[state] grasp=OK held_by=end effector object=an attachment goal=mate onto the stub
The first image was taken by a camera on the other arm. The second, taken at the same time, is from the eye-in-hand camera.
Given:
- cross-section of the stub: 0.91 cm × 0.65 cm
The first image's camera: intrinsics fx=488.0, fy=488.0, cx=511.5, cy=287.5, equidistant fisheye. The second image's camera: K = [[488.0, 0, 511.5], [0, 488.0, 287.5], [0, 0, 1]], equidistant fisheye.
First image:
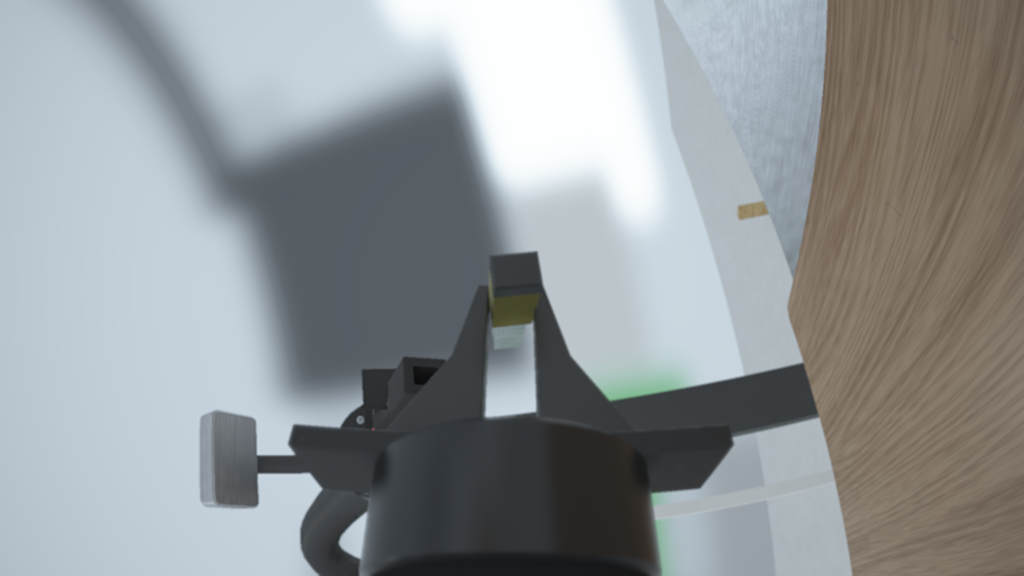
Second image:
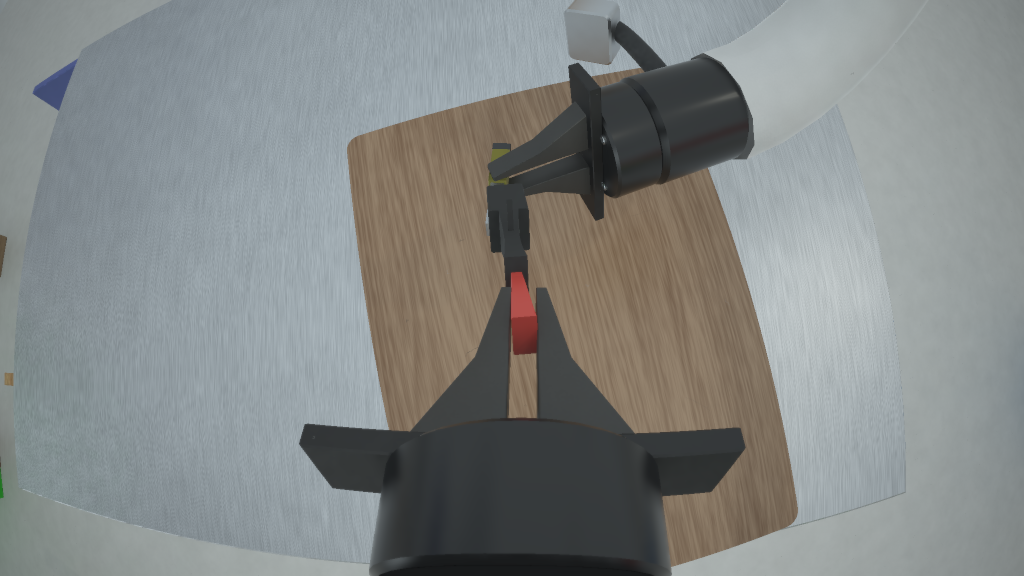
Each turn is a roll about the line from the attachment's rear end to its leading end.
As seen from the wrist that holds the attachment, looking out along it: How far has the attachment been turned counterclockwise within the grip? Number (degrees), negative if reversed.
2.2
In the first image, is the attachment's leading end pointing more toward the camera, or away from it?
toward
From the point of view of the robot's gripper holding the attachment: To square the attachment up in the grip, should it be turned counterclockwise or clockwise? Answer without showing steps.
clockwise
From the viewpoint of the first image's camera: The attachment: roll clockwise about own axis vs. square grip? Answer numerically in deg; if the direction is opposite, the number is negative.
2.2
